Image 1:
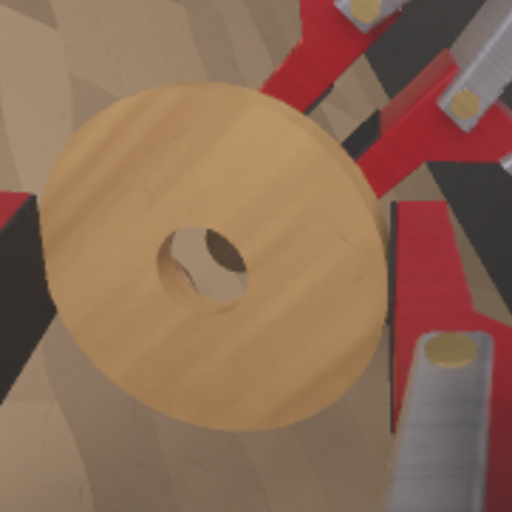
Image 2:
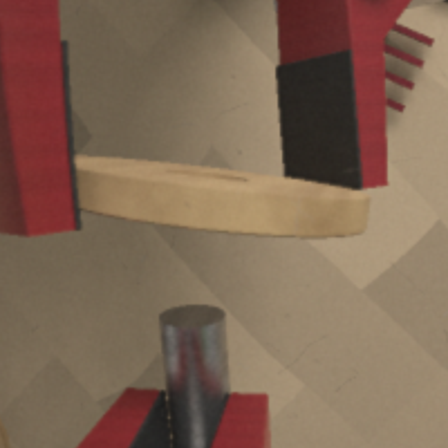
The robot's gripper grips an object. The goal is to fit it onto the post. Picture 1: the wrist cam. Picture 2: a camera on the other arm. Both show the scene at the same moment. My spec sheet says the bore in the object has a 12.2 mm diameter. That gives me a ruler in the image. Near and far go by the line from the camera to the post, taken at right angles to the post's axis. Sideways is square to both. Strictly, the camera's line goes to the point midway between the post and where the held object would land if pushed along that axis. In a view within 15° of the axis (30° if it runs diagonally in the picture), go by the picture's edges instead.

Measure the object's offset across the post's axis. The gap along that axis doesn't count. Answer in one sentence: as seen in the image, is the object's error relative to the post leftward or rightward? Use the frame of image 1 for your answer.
Its error is leftward.
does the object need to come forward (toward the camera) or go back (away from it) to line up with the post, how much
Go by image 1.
back, 3.8 mm
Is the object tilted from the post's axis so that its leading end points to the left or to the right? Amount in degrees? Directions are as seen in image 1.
9.6° right
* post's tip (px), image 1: [240, 241]
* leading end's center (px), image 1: [214, 258]
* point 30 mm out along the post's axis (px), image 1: [202, 332]
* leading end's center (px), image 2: [203, 208]
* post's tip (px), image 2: [192, 315]
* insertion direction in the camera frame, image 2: [0.00, 0.98, 0.19]
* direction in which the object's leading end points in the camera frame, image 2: [-0.13, 0.99, 0.07]
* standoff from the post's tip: 17.3 mm
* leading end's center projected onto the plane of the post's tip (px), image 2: [210, 322]
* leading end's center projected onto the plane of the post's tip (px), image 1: [235, 213]
